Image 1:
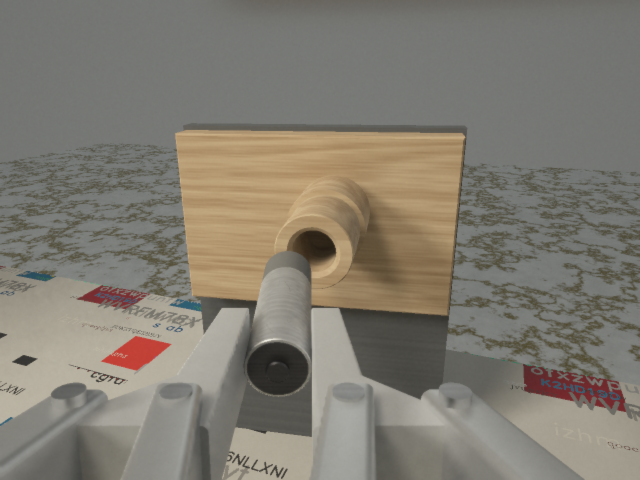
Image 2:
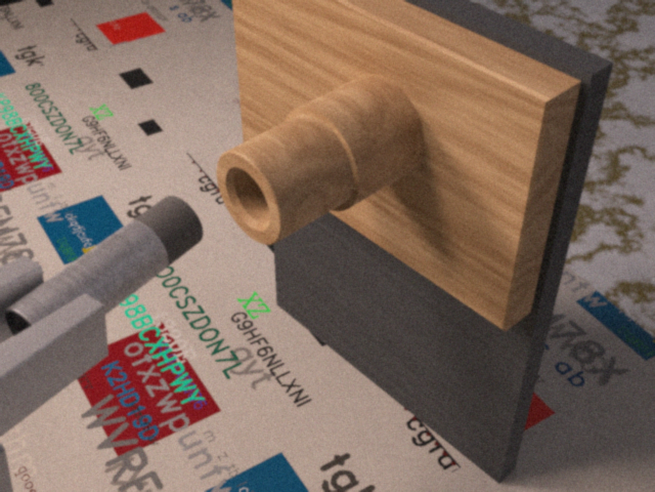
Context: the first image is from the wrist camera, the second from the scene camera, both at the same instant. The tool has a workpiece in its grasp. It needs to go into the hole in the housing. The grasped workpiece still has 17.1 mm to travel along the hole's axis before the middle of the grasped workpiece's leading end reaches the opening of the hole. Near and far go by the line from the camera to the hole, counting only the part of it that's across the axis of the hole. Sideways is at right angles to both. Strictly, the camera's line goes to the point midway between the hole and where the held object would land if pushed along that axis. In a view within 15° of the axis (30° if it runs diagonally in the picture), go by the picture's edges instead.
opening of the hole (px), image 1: [313, 253]
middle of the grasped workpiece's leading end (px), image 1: [288, 272]
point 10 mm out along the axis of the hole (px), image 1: [307, 264]
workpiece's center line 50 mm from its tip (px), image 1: [277, 369]
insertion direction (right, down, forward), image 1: [0.18, -0.33, 0.92]
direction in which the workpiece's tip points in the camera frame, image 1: [0.00, -0.34, 0.94]
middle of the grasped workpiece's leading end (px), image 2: [183, 219]
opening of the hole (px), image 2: [247, 199]
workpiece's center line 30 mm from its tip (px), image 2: [94, 284]
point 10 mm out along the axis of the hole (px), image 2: [216, 215]
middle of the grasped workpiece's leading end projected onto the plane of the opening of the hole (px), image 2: [236, 191]
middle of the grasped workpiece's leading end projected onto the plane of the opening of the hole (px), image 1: [299, 252]
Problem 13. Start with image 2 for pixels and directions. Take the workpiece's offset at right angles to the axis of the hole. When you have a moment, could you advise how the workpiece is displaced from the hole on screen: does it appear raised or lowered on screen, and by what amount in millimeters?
Raised, 3 mm
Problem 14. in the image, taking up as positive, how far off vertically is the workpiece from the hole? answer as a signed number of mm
+3 mm
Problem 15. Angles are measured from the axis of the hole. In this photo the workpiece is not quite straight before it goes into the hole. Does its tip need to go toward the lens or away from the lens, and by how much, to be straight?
Toward the lens, 8°
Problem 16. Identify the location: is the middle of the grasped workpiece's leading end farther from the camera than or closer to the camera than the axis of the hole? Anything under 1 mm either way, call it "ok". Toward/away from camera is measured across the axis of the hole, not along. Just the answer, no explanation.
farther
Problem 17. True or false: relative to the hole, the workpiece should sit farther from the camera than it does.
False
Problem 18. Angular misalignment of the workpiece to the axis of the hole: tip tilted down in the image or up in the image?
up
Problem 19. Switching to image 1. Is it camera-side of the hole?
No.
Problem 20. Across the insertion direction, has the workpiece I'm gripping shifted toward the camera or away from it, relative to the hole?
It has shifted away from the camera.
